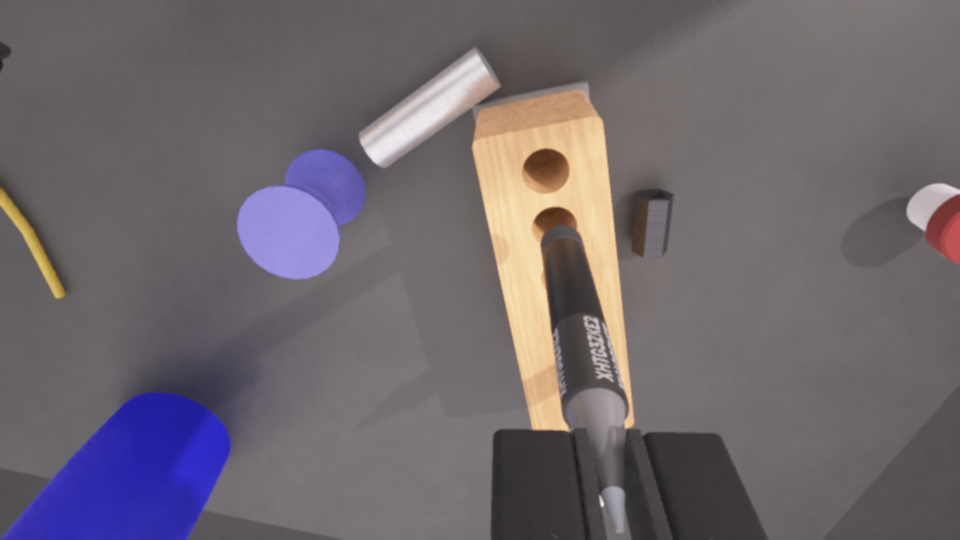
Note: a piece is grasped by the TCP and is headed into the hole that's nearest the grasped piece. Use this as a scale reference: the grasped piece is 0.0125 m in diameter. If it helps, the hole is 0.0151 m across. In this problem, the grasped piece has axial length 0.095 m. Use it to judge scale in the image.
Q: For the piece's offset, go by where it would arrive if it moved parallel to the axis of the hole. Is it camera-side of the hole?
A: Yes.
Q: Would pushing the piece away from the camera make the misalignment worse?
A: No
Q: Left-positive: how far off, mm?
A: -1 mm
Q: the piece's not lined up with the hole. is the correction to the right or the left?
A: to the left
